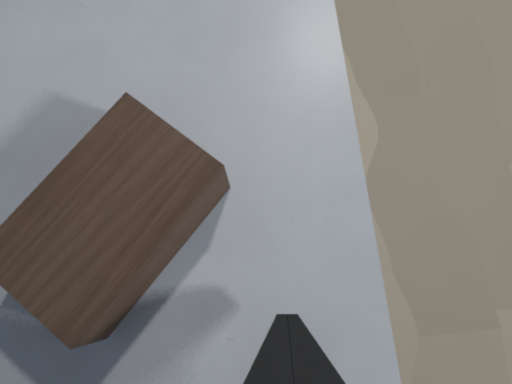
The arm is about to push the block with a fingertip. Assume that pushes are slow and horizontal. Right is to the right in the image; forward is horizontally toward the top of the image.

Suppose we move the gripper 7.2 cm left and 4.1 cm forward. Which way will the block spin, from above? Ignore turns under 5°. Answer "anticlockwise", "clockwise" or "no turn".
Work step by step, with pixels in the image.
The push goes from (286, 319) to (111, 216).
In the image, it goes mostly left.
The center of mass is at (116, 218).
The push's line passes through the center of mass.
Pushing left, through the center of mass, slides it with almost no turn.
Answer: no turn
